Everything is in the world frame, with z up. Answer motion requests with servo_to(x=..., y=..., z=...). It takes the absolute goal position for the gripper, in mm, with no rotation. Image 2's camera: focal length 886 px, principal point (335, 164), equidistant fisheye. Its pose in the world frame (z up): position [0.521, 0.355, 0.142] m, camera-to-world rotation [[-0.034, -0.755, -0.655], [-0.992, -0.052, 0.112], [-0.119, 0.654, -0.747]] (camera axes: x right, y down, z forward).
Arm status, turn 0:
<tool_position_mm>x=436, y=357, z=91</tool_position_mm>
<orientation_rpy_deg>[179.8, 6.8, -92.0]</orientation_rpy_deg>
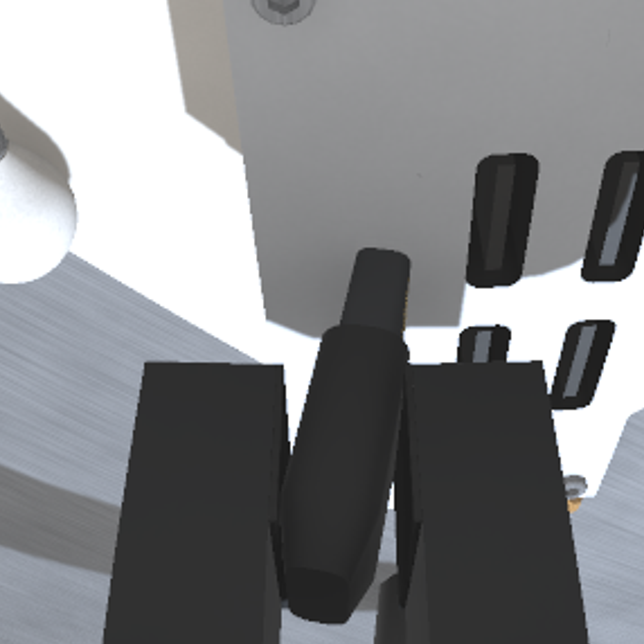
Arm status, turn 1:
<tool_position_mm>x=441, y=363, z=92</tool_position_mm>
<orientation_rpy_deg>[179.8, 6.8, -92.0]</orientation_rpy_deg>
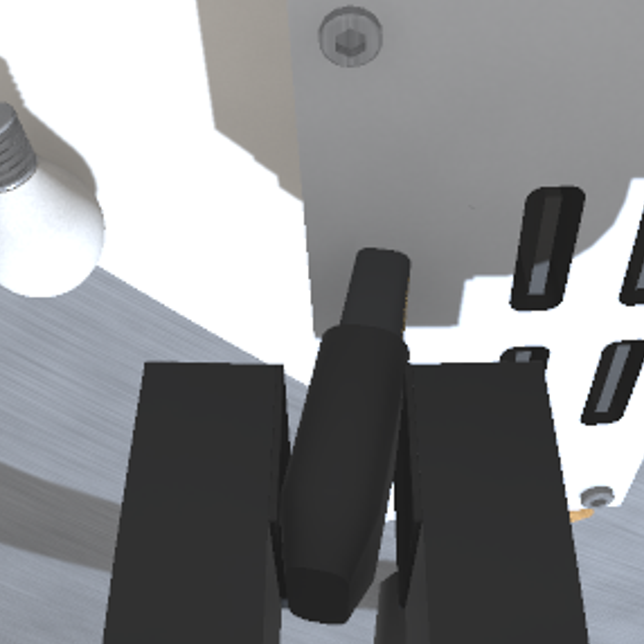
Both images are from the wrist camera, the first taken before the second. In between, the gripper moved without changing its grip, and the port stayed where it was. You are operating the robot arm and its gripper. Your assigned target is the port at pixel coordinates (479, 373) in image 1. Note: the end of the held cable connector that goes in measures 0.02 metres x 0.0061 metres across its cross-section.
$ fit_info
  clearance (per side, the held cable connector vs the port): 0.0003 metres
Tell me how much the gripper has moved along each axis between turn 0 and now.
x=5, y=6, z=1
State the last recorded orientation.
[179.8, 6.8, -92.0]
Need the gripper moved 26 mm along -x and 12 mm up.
servo_to(x=415, y=363, z=104)
